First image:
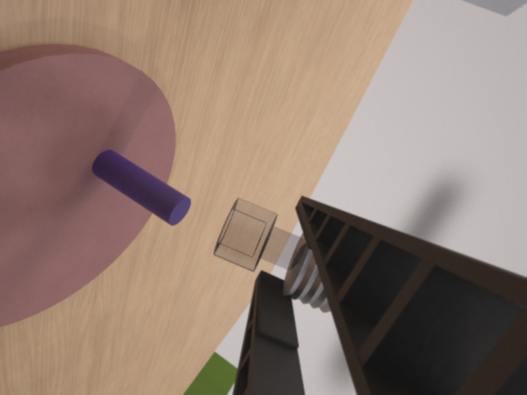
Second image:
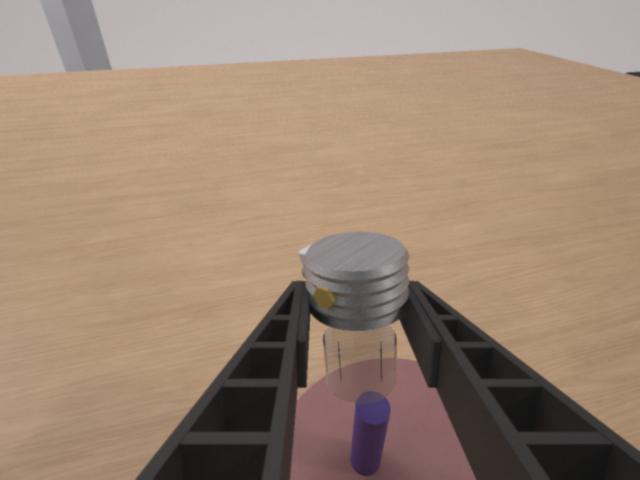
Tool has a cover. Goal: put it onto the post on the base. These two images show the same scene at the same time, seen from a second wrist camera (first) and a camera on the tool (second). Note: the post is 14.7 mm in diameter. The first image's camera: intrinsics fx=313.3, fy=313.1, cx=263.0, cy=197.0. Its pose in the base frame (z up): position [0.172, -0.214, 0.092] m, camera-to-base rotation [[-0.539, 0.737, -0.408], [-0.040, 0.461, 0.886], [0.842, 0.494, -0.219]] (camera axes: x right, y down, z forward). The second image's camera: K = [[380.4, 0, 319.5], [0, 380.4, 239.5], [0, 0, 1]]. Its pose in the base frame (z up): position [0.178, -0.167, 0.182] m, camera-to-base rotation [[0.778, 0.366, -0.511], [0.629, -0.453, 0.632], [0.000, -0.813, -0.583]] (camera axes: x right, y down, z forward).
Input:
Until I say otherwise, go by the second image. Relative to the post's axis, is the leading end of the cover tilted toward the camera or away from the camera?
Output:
Toward
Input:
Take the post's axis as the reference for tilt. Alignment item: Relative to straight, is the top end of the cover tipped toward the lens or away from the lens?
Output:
The top end is tipped 12° away from the lens.
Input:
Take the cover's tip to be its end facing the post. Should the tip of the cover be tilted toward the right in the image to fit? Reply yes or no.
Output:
no
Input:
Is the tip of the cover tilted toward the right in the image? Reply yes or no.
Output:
yes
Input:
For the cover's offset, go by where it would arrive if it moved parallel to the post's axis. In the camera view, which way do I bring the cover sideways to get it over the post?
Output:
To the right
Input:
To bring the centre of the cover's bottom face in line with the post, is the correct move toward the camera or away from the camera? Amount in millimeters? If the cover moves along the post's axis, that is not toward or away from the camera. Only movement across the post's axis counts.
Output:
Away, 3 mm
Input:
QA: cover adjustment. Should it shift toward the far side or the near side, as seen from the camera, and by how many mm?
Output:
Far side, 3 mm
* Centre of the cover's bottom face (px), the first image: (226, 225)
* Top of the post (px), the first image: (180, 211)
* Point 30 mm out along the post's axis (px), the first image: (235, 247)
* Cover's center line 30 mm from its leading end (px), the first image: (291, 253)
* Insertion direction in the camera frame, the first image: [-0.84, -0.49, 0.22]
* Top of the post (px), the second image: (372, 407)
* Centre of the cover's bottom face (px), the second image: (361, 376)
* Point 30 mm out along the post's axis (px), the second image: (379, 361)
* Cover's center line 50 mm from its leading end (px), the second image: (355, 257)
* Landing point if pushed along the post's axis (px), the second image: (357, 409)
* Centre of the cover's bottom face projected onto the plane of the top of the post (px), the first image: (184, 199)
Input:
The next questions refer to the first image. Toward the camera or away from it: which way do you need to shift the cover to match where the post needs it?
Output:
Away
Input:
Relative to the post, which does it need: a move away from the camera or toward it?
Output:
away
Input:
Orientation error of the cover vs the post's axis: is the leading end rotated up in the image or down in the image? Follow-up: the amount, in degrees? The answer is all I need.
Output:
Down, 9°
